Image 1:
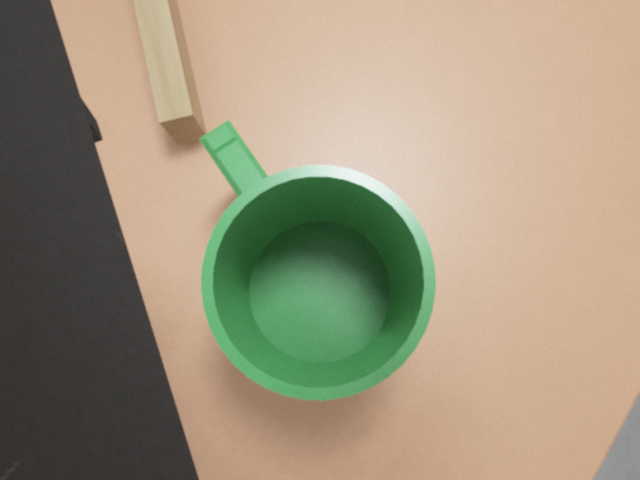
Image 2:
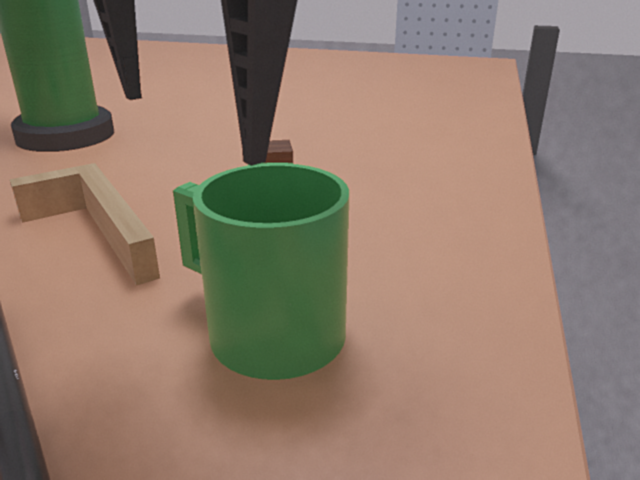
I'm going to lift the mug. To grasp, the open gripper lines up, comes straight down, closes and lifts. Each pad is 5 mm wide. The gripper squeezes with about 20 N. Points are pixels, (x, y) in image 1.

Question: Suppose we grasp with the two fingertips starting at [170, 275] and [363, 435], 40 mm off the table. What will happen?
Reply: A finger catches its edge, and pushes it aside.
